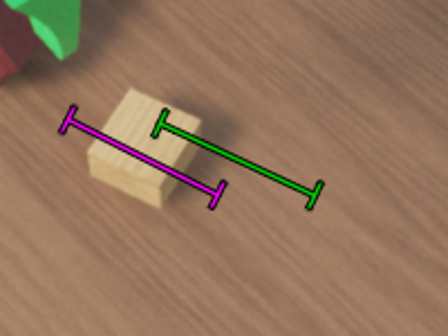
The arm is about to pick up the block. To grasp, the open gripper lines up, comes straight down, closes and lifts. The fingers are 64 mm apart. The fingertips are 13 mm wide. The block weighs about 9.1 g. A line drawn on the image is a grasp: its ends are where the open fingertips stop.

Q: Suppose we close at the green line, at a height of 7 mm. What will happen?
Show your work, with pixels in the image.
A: Open fingertips: (160, 123) and (314, 195)
Way in: a finger hits the block at (161, 102).
Answer: A finger hits the block on the way in.
